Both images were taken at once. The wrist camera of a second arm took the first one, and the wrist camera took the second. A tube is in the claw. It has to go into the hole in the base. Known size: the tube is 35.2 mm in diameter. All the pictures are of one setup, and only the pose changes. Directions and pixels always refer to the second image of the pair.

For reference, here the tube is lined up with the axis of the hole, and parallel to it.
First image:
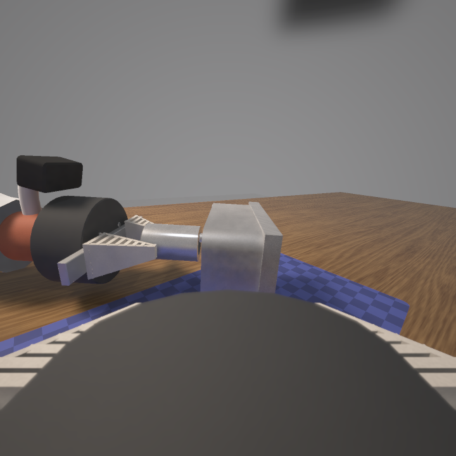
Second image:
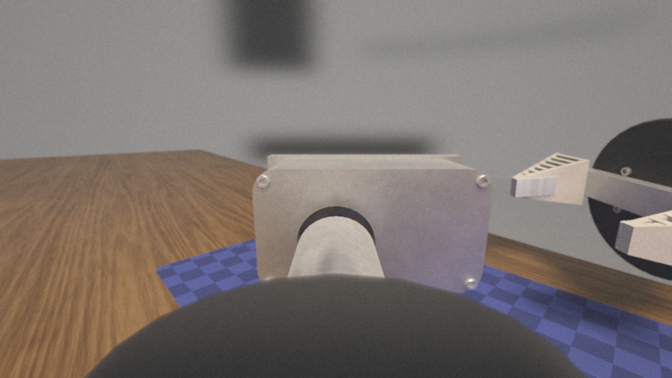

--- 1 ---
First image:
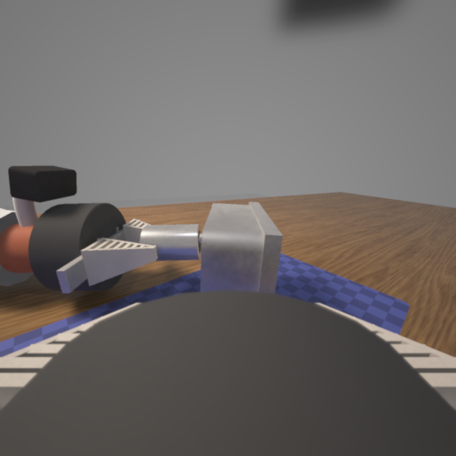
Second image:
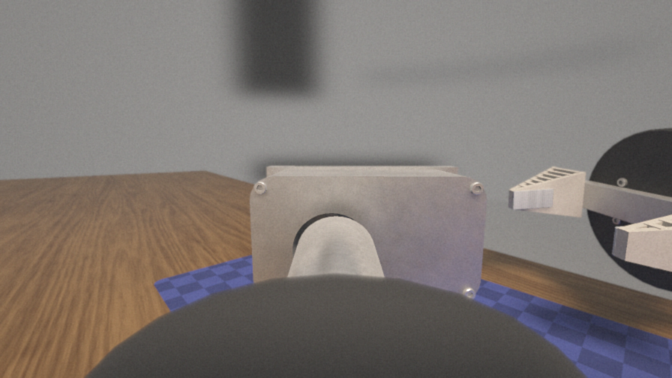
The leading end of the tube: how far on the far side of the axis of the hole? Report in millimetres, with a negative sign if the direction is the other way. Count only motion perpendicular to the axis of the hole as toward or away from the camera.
-3

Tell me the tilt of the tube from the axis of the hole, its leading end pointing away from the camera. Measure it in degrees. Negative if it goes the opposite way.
-4

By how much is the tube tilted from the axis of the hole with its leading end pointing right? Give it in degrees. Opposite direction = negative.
-1
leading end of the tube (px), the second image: (335, 253)
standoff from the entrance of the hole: 10 mm

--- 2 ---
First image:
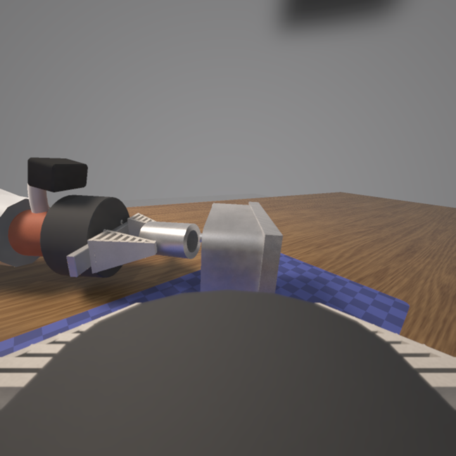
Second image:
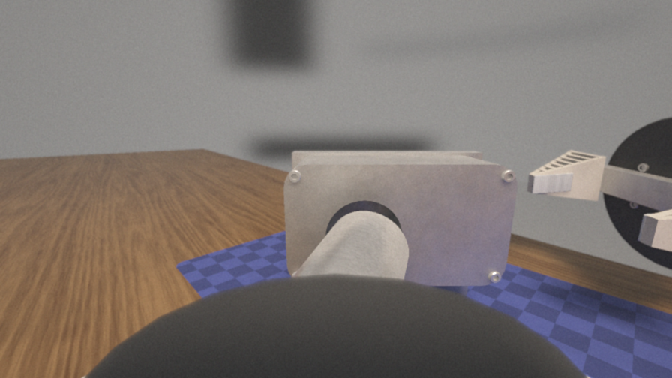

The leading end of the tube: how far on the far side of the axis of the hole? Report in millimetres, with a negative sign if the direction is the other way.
-2

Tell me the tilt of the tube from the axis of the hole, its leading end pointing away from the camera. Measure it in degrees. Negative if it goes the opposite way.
-1

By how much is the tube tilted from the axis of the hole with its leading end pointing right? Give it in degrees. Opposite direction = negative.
21
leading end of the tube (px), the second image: (367, 248)
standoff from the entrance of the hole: 17 mm
